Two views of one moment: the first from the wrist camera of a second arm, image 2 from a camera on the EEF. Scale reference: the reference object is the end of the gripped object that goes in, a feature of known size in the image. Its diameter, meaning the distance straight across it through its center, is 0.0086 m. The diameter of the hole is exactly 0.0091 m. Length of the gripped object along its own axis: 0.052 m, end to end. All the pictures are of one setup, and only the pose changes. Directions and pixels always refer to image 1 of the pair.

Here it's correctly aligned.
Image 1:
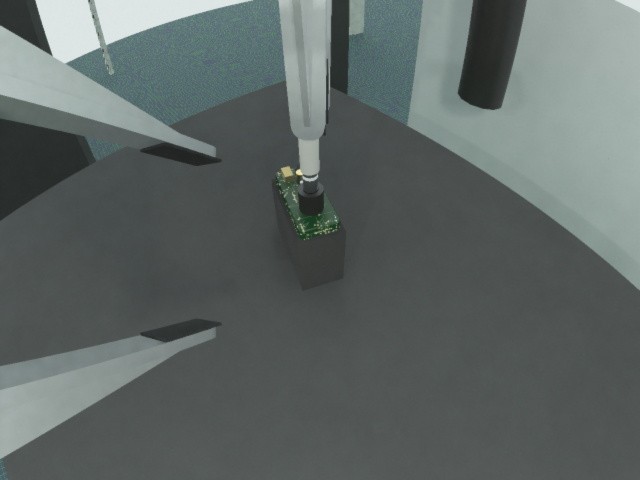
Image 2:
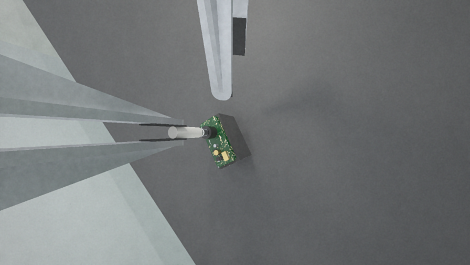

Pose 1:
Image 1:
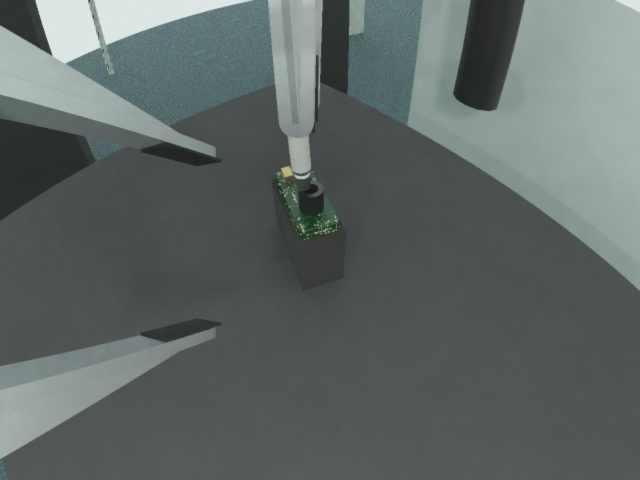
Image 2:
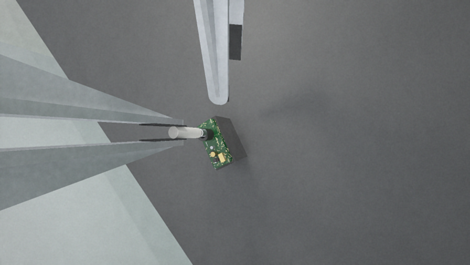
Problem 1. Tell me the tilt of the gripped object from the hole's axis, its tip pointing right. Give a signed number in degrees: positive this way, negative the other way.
2
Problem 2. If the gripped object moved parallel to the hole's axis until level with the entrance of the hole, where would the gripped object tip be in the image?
[303, 190]

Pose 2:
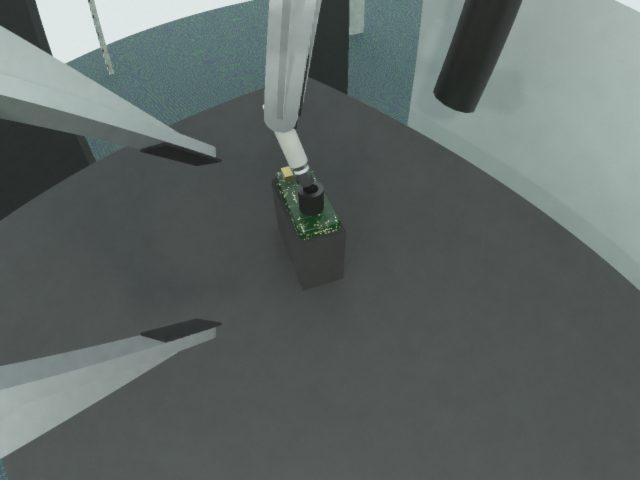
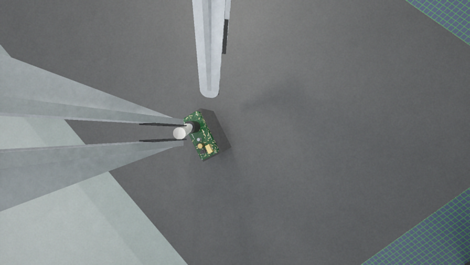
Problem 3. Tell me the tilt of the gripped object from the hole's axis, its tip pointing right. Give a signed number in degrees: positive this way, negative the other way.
18
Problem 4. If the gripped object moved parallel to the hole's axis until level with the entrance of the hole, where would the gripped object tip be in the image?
[307, 188]

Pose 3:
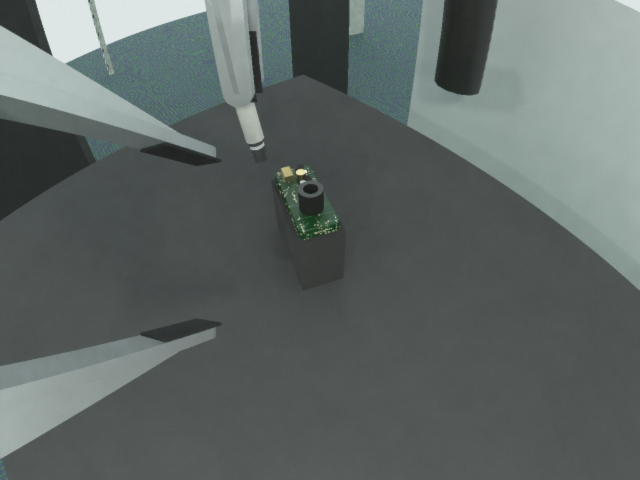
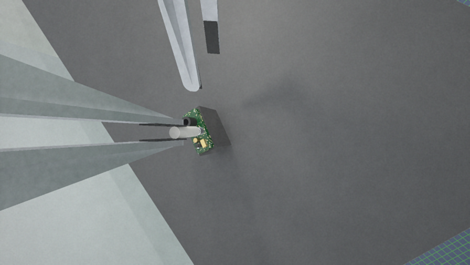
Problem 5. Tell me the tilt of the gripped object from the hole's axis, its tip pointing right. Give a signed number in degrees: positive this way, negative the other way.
8
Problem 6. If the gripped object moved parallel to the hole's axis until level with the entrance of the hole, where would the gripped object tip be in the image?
[263, 173]
